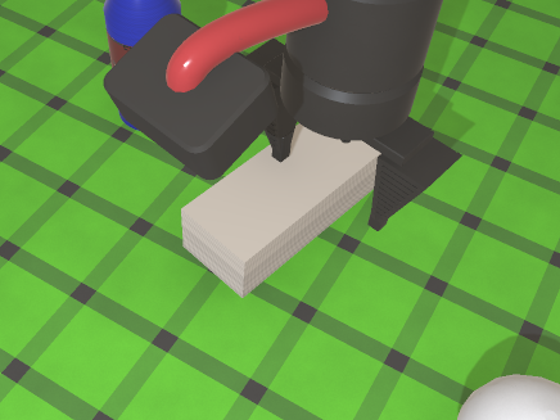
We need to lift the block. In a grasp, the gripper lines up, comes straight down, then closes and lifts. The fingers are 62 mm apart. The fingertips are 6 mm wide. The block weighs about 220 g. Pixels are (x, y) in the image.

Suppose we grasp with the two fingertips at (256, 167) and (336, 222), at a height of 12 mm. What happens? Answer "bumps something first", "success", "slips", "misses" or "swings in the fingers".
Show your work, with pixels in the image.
Way in: clear.
The fingers overlap it by 23 mm from their tips.
Width at the pads: 48 mm
Once gripped, the pads press on it head-on.
Weight: about 220 g
Center of mass: (297, 187), 1 mm horizontally from the middle of where it's gripped
The pads can hold that.
Answer: success
